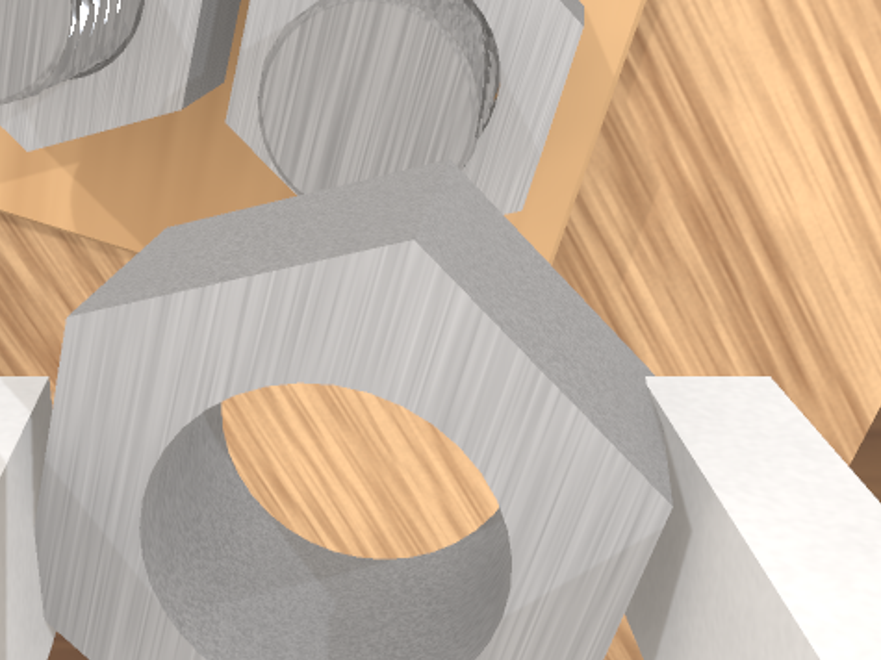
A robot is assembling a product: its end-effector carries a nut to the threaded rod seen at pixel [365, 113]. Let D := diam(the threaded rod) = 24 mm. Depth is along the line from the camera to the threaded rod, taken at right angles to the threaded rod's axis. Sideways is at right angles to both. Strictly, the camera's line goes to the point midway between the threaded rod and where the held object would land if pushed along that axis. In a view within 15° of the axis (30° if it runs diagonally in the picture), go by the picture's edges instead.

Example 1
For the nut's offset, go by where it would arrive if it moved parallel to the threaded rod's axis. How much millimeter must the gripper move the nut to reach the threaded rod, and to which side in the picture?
14.0 mm to the left
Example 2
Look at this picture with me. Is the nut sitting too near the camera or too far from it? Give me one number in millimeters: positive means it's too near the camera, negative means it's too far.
-11.7 mm
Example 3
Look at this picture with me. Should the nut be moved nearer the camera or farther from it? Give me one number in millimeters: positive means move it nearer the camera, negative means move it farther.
+11.7 mm
